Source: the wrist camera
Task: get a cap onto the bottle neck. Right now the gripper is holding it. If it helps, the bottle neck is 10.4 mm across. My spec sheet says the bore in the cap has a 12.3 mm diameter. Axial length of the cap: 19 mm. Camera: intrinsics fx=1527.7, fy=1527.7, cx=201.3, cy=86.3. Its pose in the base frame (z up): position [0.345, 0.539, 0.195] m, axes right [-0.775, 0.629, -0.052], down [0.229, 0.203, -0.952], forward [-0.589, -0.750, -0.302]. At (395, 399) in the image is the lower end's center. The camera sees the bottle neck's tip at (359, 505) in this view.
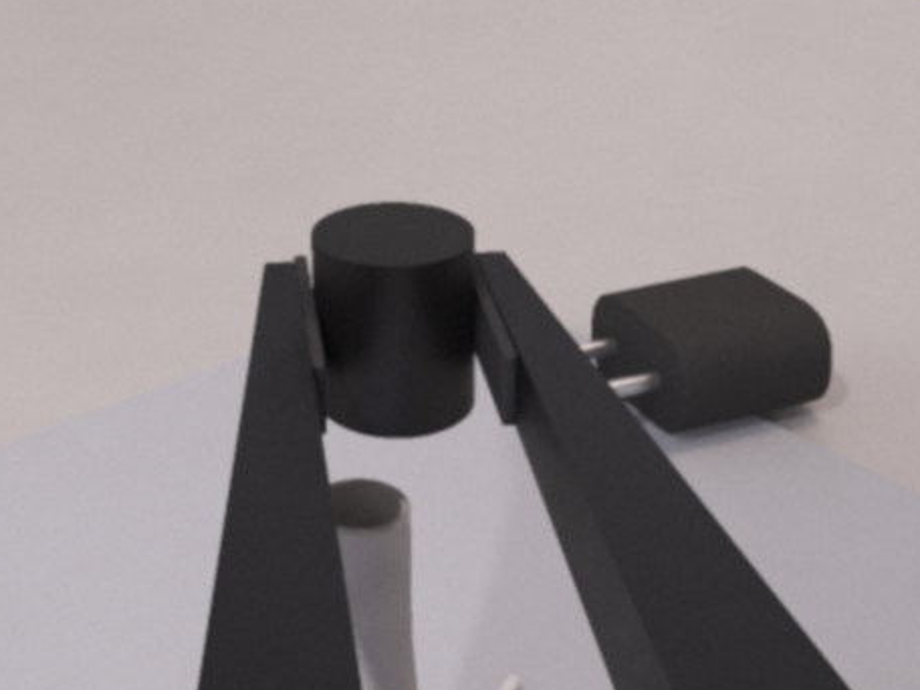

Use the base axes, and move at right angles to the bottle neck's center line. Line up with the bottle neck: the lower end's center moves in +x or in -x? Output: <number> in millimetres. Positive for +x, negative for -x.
6.4
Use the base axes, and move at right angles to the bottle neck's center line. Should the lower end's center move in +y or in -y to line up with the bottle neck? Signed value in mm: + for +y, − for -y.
1.0
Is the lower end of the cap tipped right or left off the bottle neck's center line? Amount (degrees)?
0°
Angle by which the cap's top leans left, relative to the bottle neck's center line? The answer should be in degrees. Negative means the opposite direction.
0
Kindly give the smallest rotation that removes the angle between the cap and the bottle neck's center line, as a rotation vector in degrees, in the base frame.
[0, 0, 0]
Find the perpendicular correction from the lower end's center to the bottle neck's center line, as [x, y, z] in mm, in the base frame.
[6.4, 1.0, 0.0]
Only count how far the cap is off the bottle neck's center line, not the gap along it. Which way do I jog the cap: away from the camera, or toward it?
toward
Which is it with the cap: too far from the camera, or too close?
Too far from the camera, 5.2 mm.
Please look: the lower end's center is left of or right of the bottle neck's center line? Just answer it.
Right
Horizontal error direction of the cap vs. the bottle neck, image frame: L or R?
R
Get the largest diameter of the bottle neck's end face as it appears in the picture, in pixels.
101 px
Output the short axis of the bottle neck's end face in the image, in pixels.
57 px
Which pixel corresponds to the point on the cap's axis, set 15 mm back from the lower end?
(393, 267)
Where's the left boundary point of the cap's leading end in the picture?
(316, 399)
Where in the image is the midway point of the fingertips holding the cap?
(383, 282)
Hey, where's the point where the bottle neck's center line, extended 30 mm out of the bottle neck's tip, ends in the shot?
(353, 235)
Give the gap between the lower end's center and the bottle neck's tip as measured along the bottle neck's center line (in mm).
9.3 mm
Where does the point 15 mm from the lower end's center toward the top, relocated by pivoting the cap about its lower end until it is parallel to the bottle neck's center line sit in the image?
(393, 267)
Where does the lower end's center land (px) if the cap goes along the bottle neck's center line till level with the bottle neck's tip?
(396, 477)
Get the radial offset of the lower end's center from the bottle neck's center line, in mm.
6.5 mm
